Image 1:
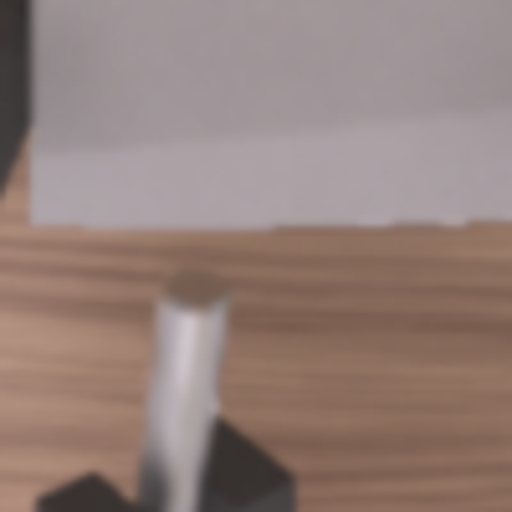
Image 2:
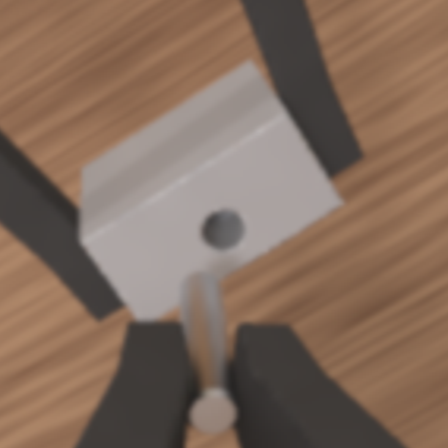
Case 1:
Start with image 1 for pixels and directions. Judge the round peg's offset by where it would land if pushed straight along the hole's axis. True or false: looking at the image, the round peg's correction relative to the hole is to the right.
True
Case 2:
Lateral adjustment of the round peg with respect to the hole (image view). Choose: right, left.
Right
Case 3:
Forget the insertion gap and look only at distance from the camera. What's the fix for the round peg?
Move it away from the camera.
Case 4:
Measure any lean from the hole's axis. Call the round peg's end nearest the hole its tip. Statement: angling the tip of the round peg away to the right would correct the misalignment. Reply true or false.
false
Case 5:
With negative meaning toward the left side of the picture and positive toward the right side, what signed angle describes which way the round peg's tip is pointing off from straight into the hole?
+2°
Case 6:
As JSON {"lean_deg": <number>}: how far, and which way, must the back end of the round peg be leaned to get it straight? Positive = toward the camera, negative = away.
{"lean_deg": -2}
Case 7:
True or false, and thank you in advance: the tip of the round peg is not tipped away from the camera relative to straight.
False
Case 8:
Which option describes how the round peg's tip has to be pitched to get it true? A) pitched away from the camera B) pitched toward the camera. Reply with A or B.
B
